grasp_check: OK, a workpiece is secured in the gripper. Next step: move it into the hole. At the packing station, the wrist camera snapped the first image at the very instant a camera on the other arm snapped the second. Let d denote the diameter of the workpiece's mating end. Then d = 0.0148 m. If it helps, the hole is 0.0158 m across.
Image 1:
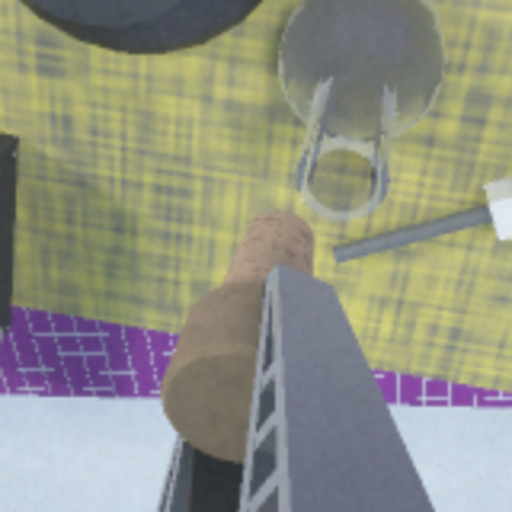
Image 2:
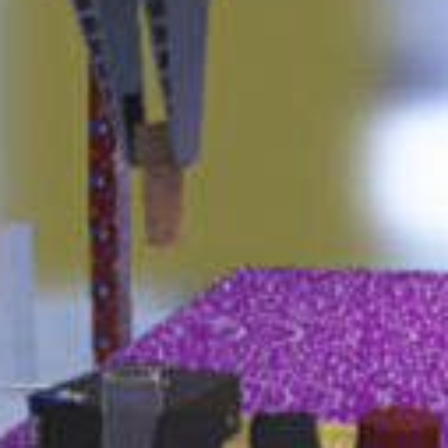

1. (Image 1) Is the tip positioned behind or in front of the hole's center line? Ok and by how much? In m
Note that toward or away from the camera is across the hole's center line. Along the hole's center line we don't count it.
0.010 m in front

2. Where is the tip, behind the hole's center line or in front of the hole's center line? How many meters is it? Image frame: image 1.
0.010 m in front

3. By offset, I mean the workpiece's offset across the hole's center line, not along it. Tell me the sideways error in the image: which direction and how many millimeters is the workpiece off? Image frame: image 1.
Left, 10 mm

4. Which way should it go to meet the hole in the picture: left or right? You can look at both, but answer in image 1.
Right
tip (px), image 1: [280, 241]
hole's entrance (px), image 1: [342, 180]
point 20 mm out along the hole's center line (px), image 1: [335, 224]
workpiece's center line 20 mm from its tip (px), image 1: [262, 307]
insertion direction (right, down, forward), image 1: [0.16, -0.53, 0.84]
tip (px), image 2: [163, 244]
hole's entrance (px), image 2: [130, 374]
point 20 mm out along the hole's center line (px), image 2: [128, 319]
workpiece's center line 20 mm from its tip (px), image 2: [163, 189]
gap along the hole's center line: 0.046 m
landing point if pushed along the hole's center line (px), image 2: [165, 370]
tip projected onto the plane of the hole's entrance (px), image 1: [308, 134]

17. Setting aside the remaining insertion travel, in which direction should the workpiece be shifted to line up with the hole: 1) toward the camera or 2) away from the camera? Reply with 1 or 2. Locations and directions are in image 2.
1

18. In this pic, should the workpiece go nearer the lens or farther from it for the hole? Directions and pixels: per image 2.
Nearer
